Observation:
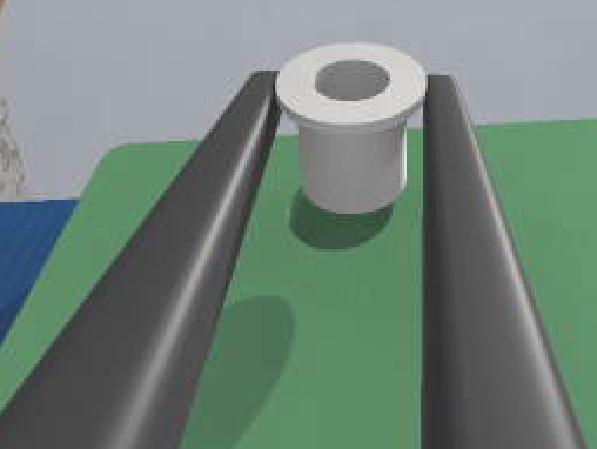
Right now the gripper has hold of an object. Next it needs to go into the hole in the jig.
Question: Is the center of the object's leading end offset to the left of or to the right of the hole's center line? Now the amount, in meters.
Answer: 0.0031 m right

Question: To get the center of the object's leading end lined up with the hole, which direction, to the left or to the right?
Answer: Left

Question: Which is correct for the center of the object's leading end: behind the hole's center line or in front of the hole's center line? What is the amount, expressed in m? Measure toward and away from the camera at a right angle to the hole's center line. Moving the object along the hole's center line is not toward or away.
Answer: 0.0018 m behind

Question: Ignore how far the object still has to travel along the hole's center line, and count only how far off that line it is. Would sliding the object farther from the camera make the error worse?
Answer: Yes

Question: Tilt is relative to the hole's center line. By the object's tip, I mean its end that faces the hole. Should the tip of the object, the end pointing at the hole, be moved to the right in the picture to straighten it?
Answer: Yes

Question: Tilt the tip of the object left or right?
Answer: Right

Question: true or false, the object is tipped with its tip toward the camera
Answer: true

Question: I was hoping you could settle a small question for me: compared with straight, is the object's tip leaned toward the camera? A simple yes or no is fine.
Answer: Yes

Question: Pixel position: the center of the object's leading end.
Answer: x=353, y=176

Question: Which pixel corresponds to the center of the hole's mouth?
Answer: x=340, y=206

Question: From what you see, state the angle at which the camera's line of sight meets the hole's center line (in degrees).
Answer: 45

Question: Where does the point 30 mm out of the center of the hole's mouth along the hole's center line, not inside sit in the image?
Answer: x=320, y=70

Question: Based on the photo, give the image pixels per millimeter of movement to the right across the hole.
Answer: 5.5

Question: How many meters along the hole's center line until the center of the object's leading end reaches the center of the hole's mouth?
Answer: 0.0048 m

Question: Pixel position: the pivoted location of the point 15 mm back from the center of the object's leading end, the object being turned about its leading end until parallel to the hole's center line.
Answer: x=345, y=110

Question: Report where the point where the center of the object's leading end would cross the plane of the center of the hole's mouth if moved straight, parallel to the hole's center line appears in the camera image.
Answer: x=356, y=196
